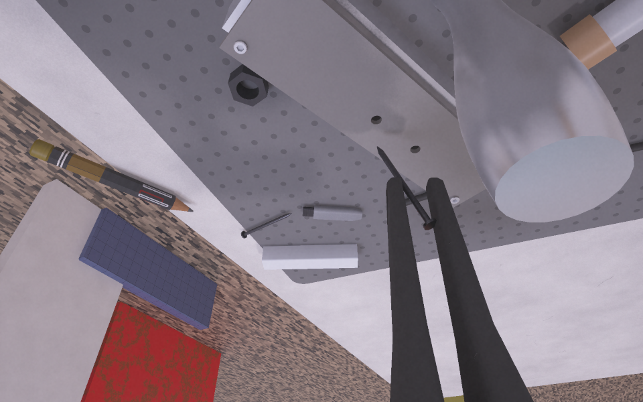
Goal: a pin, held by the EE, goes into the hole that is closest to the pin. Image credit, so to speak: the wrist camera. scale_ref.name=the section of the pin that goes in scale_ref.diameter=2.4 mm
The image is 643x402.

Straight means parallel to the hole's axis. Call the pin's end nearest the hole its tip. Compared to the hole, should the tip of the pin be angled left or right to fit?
Right.
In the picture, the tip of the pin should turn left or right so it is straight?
right
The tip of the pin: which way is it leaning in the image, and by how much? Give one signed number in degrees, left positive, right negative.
21°
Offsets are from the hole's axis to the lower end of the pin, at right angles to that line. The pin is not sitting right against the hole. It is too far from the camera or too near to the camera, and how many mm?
Too far from the camera, by 6.4 mm.
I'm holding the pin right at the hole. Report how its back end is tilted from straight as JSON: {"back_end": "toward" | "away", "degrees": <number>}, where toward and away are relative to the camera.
{"back_end": "away", "degrees": 7}
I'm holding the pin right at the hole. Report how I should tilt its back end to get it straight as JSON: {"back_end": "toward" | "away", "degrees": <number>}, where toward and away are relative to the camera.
{"back_end": "toward", "degrees": 7}
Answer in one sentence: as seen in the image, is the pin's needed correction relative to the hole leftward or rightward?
Its needed correction is rightward.
